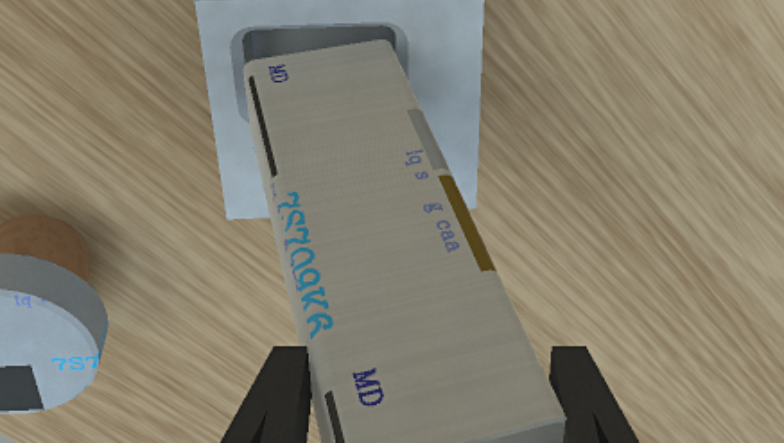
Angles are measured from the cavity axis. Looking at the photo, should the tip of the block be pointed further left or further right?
It should be pointed further right.
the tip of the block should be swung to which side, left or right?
right
